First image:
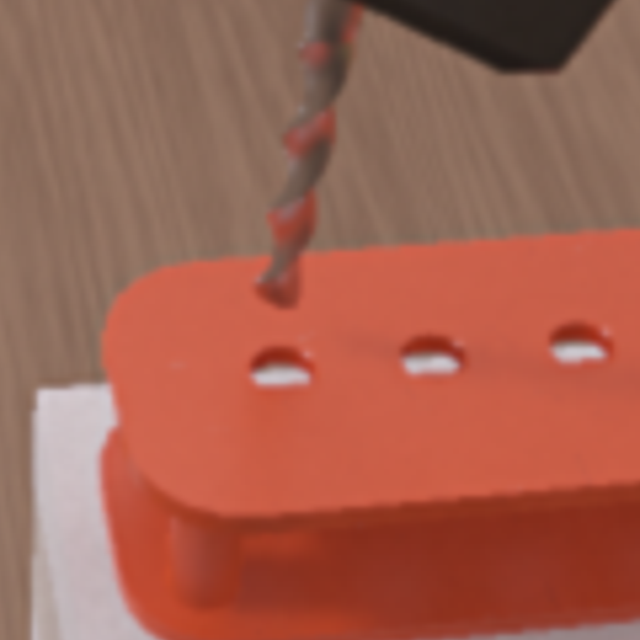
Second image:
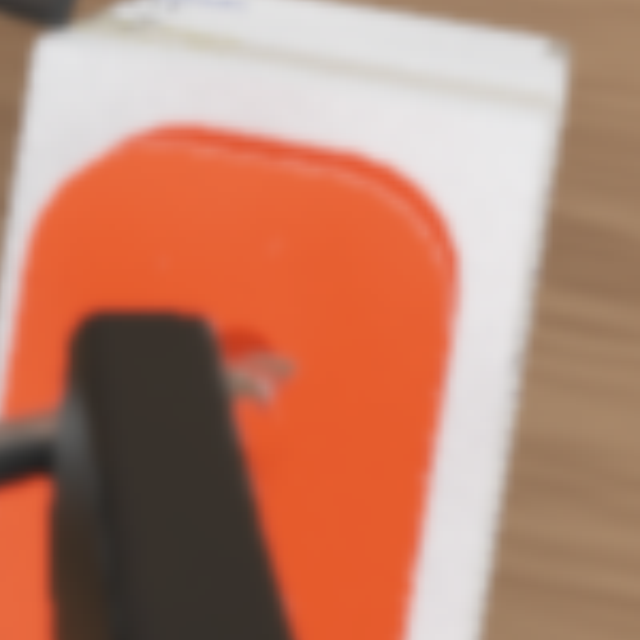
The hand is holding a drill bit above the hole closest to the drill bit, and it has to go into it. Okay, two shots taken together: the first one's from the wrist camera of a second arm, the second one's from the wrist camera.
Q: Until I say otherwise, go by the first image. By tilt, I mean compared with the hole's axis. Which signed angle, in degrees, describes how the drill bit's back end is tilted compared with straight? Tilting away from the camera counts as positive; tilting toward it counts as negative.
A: -14°
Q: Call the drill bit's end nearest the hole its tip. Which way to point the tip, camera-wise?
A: Toward the camera.
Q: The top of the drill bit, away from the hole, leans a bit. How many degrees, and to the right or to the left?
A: 3° to the right
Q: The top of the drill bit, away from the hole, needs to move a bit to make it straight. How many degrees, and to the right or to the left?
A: 3° to the left
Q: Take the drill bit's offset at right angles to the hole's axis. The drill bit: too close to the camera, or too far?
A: Too far
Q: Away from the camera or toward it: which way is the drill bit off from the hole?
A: away
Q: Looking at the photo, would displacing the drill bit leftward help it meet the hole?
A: No
